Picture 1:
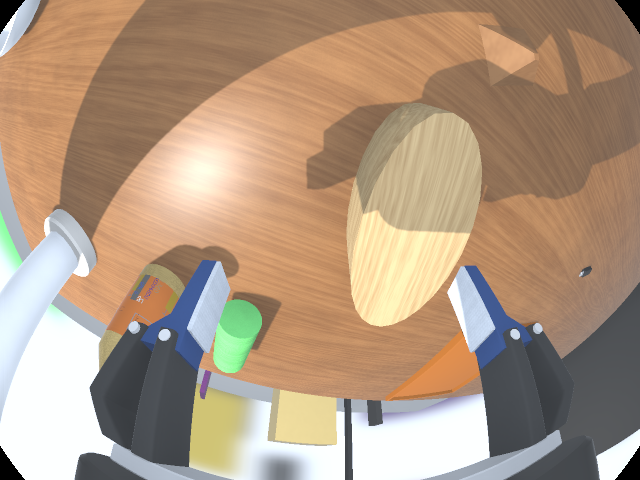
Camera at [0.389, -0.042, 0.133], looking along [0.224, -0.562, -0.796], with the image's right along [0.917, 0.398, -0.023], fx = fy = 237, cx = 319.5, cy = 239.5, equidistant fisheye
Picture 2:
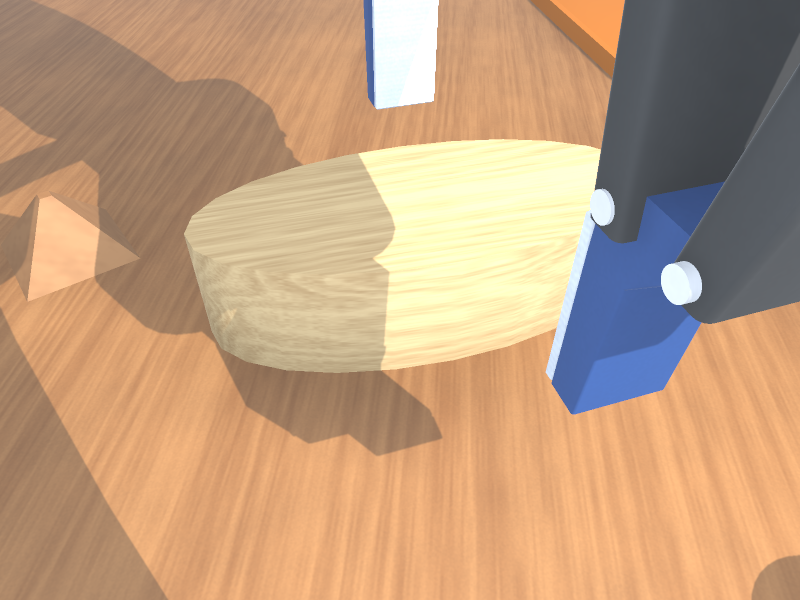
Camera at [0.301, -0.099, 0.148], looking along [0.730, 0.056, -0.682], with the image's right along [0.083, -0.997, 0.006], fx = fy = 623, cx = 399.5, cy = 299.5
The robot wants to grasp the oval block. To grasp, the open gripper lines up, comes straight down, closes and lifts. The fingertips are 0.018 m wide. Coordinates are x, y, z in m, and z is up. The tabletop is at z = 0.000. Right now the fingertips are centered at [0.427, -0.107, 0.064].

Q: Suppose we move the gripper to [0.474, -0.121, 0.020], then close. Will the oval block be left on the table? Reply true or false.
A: false

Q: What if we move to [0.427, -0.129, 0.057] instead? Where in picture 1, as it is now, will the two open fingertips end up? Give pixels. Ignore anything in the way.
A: [225, 292] and [421, 297]

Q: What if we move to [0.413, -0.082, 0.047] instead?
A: [217, 201] and [453, 208]

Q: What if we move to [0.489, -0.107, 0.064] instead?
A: [347, 312] and [508, 301]

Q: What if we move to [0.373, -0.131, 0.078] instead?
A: [123, 286] and [331, 308]
